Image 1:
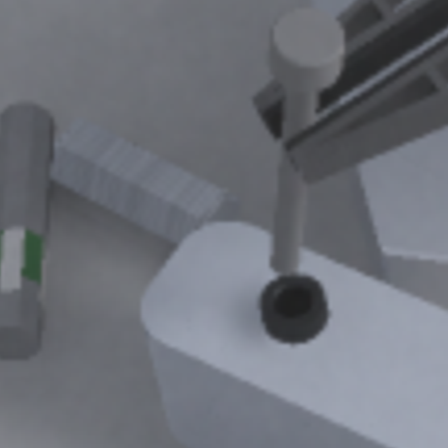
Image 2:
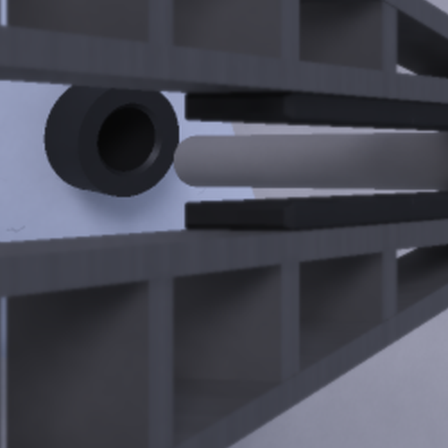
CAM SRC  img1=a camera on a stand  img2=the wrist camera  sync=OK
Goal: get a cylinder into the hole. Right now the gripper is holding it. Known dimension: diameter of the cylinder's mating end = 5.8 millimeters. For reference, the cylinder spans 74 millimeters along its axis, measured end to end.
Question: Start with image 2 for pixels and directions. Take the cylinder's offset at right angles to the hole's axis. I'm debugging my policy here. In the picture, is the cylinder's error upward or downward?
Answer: Downward
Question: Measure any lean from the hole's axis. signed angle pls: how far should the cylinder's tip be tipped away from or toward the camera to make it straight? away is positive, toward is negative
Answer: -7°
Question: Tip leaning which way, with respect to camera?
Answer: Away from the camera.
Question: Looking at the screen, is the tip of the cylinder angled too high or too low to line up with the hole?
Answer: Too low
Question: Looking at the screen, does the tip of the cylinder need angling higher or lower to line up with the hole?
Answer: Higher
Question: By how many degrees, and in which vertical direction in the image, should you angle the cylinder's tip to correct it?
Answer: 7° up
